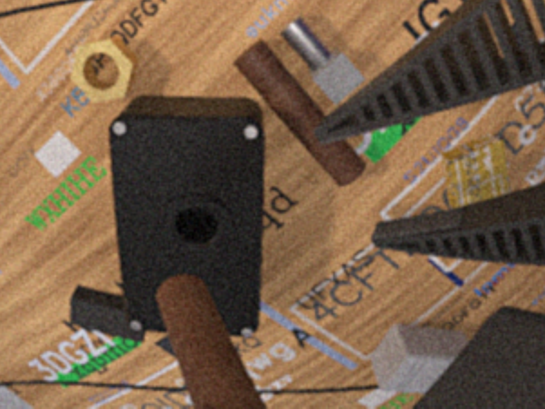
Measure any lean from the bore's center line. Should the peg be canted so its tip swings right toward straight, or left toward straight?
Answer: Right
